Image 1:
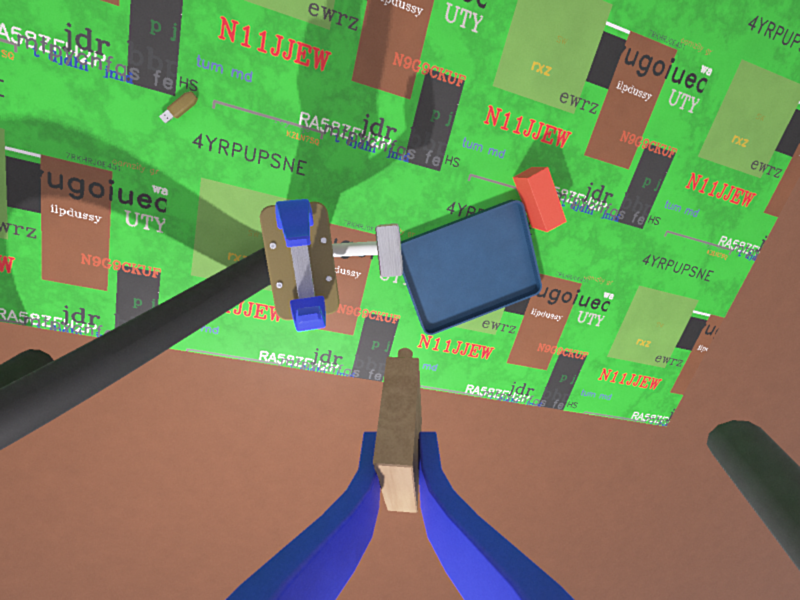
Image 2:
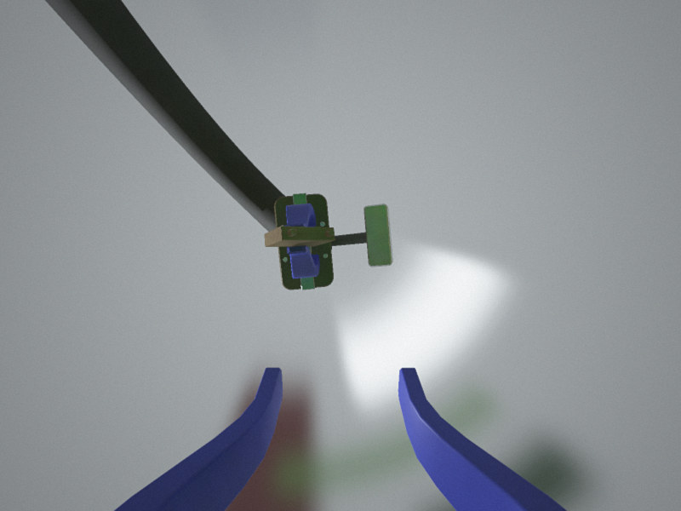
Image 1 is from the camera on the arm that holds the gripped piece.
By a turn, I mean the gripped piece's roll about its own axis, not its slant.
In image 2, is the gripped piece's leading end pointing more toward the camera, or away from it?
toward
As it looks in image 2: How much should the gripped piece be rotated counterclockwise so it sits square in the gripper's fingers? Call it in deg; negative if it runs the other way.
4
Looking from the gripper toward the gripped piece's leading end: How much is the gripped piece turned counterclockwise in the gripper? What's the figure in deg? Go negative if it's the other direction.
4
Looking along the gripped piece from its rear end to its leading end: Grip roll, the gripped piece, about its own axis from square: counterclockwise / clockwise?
counterclockwise
